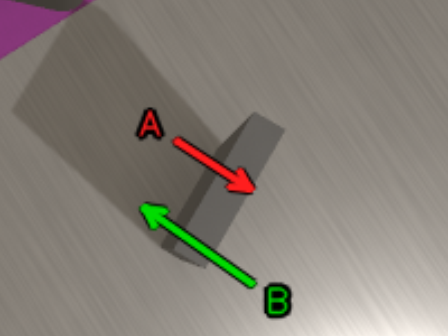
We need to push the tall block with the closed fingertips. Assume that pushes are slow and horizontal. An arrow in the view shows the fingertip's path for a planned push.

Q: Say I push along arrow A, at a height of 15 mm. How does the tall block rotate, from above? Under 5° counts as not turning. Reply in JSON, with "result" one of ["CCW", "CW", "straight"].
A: {"result": "CW"}
